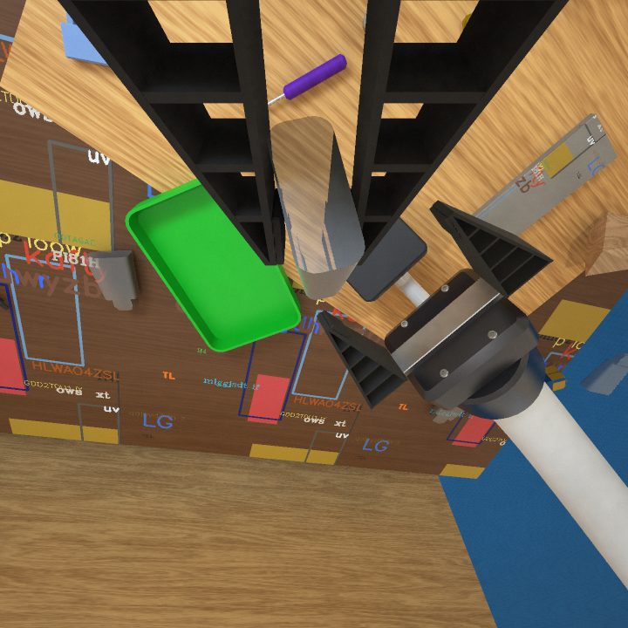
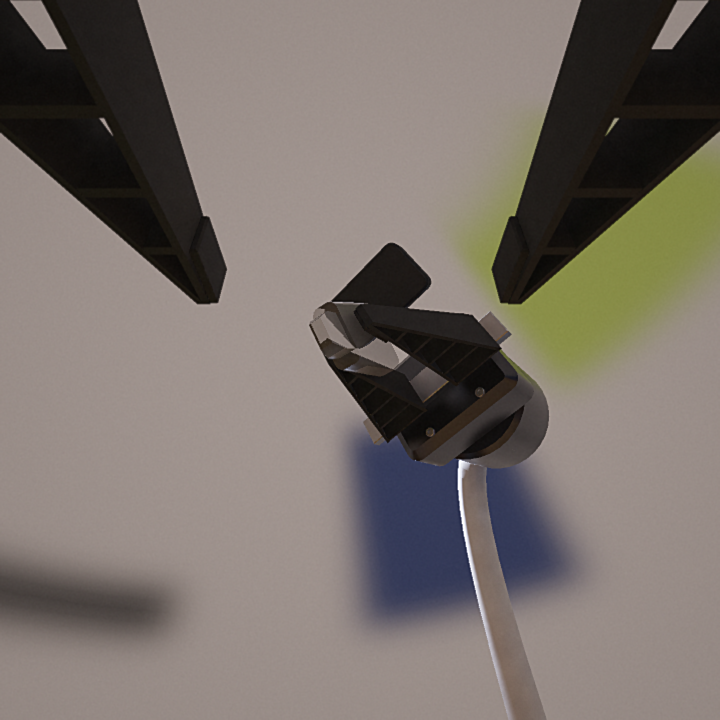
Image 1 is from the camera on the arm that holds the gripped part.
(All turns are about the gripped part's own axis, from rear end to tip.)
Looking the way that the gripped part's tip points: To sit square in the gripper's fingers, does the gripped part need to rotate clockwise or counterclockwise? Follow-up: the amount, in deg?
Clockwise, 13°
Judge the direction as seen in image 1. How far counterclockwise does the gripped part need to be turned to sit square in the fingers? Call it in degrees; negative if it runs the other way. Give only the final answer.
-13
